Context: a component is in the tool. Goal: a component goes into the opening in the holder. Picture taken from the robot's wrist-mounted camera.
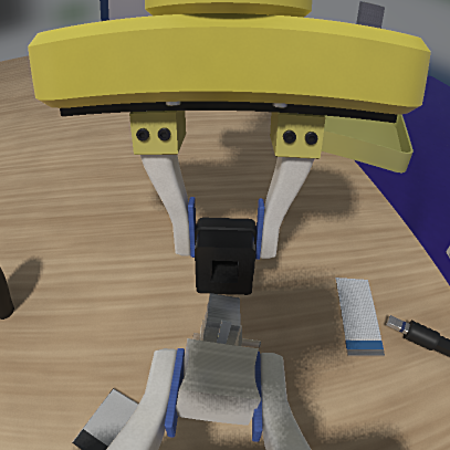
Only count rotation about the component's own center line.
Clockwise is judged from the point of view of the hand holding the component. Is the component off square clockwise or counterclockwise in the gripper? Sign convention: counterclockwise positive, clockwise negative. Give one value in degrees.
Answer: -9
